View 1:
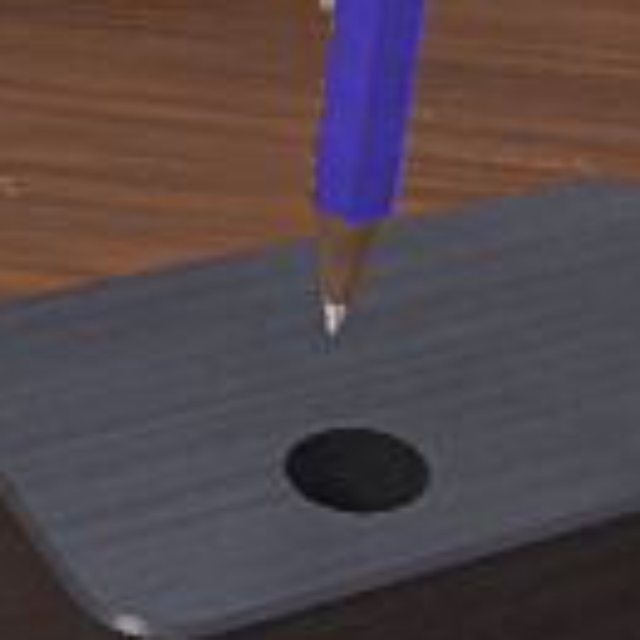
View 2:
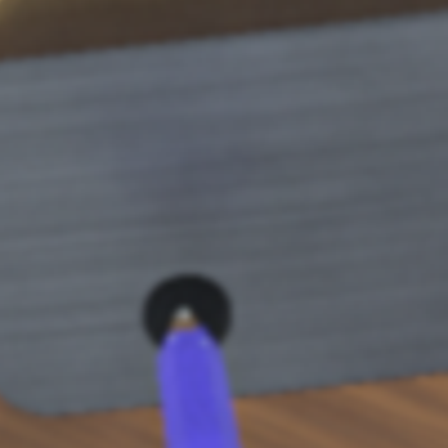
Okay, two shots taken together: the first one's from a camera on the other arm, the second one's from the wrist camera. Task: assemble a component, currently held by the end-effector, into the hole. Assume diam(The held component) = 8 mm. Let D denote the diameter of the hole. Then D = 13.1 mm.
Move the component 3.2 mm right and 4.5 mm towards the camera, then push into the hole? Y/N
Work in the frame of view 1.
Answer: No. Tilt the component's tail end 3° left, pivoting on its leading end. Then make that move, and guide it straight in.
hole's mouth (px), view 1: (357,469)
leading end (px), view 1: (332,330)
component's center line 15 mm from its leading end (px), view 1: (353,179)
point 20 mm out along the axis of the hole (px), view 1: (374,276)
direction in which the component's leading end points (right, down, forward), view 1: [-0.12, 0.83, 0.55]
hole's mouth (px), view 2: (187,315)
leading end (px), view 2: (182,313)
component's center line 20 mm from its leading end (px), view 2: (193,380)
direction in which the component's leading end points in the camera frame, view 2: [-0.01, -0.22, 0.98]
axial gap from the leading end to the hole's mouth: 11.6 mm
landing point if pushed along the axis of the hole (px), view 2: (180,280)
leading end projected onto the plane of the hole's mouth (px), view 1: (324,437)
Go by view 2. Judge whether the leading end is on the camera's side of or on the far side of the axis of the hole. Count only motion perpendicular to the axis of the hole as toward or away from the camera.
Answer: camera's side
